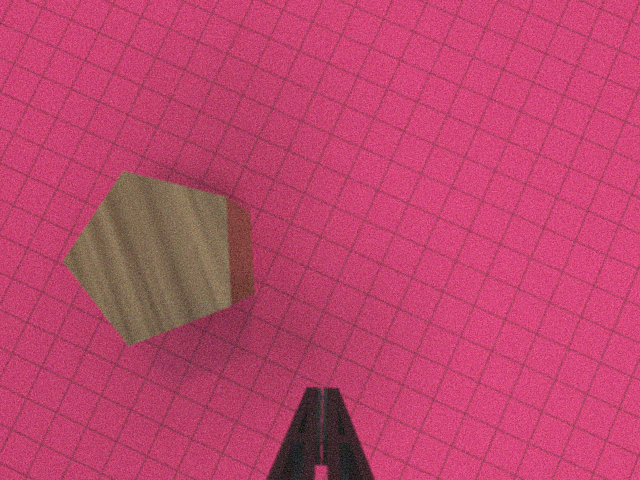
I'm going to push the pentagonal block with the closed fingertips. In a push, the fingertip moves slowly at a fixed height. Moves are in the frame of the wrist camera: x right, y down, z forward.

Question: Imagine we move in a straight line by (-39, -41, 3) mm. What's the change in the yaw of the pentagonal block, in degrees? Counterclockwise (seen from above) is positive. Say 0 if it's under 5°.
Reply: 9
